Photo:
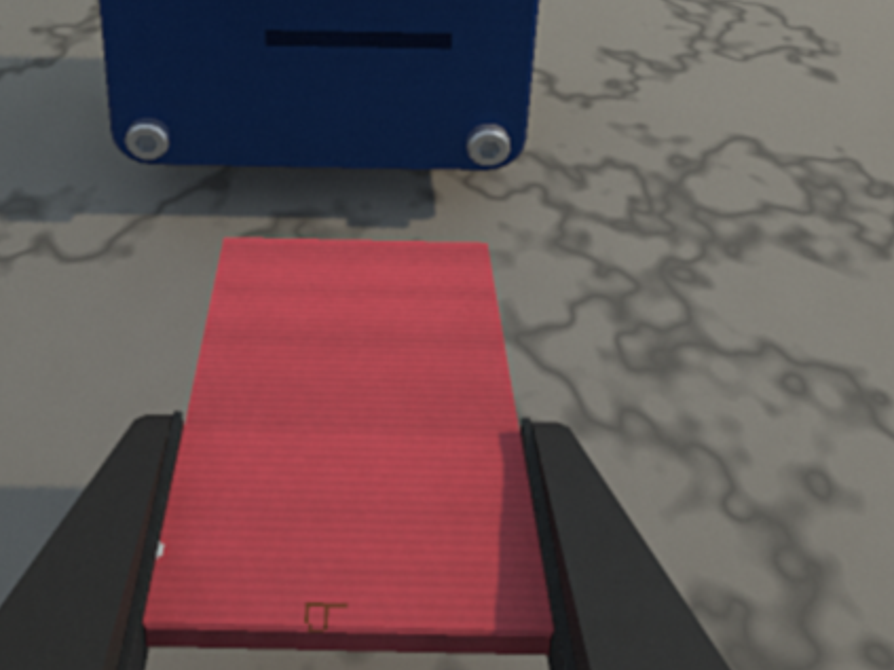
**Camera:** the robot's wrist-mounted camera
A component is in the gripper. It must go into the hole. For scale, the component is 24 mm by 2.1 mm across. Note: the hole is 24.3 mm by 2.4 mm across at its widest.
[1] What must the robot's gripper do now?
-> It's lined up and straight, so slide it straight in.
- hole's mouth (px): (358, 39)
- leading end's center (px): (355, 247)
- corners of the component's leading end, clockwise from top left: (224, 235), (487, 241), (485, 259), (224, 254)
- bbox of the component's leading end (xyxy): [224, 235, 487, 259]
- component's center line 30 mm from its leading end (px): (348, 604)
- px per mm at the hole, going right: 7.7
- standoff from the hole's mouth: 37 mm
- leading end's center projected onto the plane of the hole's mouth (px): (358, 39)
